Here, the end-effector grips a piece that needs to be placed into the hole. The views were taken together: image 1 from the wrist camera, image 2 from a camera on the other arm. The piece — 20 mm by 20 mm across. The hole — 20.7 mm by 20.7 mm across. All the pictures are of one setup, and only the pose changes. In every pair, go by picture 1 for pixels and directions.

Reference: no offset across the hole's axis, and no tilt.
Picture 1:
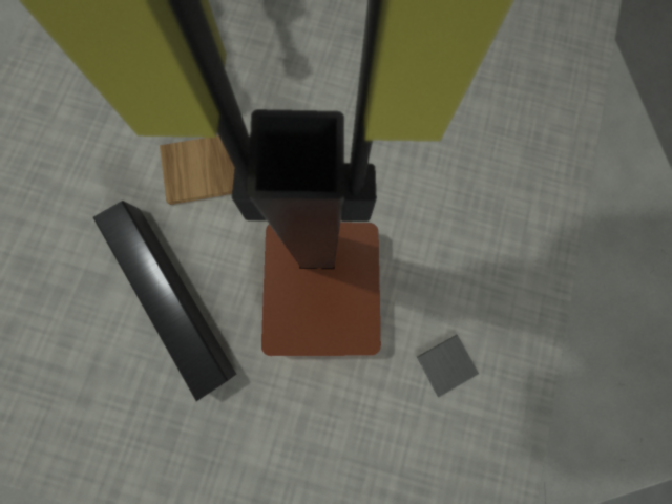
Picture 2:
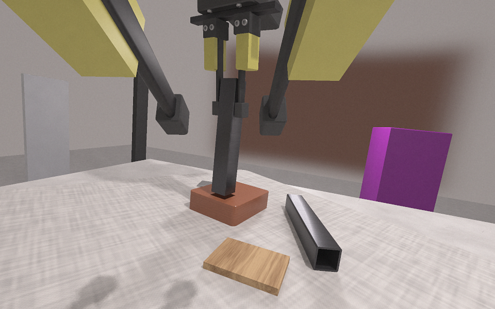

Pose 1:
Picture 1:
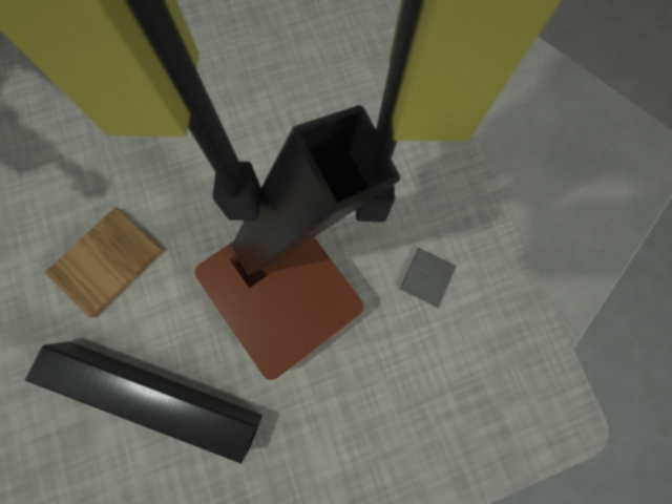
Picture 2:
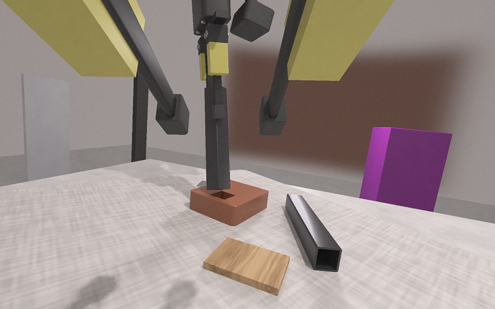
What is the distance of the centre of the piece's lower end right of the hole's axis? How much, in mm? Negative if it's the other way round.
+2.0

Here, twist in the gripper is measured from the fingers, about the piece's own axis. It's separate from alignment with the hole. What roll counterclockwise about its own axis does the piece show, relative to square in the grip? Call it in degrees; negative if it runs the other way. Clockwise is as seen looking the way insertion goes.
+31

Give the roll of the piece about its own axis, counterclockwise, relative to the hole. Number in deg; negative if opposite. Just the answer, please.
-6

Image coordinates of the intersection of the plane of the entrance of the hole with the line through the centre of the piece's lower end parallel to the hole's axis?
(258, 253)

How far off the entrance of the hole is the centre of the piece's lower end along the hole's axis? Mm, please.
6.1 mm
